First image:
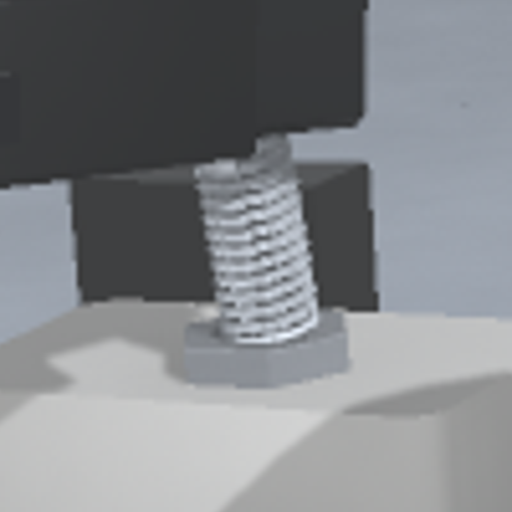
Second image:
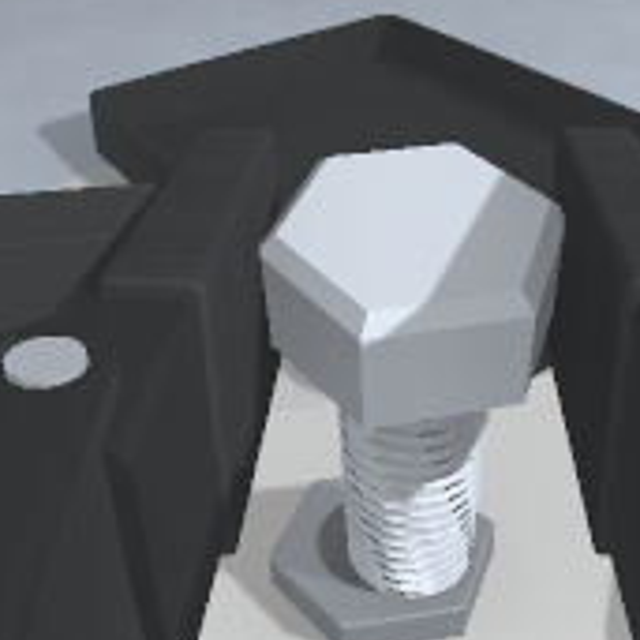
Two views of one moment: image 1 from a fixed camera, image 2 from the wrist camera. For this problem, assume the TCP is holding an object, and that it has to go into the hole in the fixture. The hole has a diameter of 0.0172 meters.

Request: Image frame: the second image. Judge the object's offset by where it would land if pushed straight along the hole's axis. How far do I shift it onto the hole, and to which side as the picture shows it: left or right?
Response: 3.4 mm to the left

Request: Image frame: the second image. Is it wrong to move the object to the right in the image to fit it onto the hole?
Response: Yes

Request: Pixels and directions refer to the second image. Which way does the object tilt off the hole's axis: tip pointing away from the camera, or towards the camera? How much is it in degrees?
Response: away, 7.7°

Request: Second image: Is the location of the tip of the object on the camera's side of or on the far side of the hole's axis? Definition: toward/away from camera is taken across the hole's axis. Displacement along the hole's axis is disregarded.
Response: camera's side

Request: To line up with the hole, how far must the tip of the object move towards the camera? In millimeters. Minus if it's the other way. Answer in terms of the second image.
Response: -2.3

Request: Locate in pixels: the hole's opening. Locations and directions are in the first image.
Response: (264, 328)

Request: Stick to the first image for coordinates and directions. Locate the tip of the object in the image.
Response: (271, 327)

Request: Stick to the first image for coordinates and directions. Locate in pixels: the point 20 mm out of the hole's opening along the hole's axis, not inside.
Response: (255, 205)

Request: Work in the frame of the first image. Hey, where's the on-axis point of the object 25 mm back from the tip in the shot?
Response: (246, 177)

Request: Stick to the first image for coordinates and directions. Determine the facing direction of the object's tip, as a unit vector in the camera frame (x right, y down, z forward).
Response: [0.19, 0.88, 0.43]

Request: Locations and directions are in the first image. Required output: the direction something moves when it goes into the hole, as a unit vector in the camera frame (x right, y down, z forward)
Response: [0.10, 0.93, 0.34]

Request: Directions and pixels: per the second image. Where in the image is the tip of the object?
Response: (410, 547)

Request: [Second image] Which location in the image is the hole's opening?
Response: (383, 540)

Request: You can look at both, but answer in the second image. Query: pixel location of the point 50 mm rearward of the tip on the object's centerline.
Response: (416, 246)

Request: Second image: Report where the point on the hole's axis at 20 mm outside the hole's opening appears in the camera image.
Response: (381, 428)

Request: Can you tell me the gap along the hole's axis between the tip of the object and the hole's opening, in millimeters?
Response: 1.1 mm

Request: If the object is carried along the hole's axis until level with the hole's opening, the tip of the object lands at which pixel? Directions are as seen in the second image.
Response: (410, 553)

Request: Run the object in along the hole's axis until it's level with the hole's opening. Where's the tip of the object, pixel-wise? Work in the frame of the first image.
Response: (271, 334)
